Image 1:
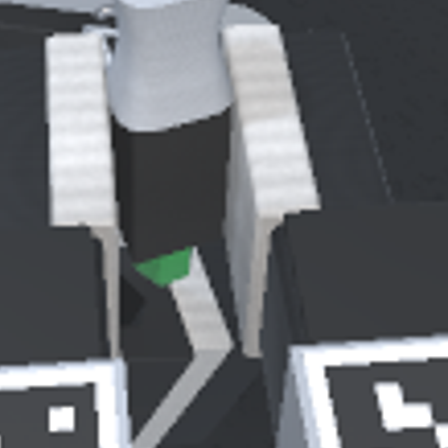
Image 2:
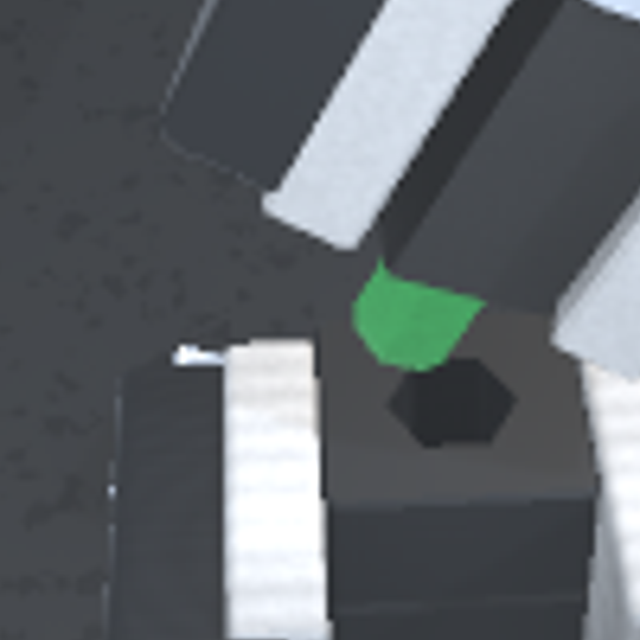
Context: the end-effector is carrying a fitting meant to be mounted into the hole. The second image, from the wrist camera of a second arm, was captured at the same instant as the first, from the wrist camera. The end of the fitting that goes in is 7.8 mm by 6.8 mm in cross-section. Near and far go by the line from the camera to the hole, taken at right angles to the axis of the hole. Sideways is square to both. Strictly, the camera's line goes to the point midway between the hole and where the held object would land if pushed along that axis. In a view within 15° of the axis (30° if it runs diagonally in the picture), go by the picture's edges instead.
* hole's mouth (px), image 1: (115, 300)
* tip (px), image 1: (163, 266)
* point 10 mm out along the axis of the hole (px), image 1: (148, 250)
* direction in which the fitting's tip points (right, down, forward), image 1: [0.00, 0.77, 0.64]
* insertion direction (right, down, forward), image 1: [-0.41, 0.76, 0.50]
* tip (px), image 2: (395, 336)
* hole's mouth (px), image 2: (451, 401)
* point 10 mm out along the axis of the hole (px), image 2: (455, 298)
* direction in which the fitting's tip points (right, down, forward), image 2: [-0.42, 0.68, 0.59]
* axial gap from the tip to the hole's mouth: 0.68 cm
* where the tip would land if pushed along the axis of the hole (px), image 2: (395, 406)
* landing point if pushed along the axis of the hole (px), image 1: (141, 299)
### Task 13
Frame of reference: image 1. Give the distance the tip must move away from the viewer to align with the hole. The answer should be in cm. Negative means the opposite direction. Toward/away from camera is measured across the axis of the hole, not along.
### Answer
-0.28
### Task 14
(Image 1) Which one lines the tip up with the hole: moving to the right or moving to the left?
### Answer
left
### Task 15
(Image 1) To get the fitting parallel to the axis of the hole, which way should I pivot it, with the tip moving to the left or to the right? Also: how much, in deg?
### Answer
left, 19°
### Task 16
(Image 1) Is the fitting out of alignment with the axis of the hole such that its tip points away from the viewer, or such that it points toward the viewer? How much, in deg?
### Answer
away, 17°
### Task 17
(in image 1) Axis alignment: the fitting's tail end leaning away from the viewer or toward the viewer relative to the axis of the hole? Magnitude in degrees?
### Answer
toward, 17°
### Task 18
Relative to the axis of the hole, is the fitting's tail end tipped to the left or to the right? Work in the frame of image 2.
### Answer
right
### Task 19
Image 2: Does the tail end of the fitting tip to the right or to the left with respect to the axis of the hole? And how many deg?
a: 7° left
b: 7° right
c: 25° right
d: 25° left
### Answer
c
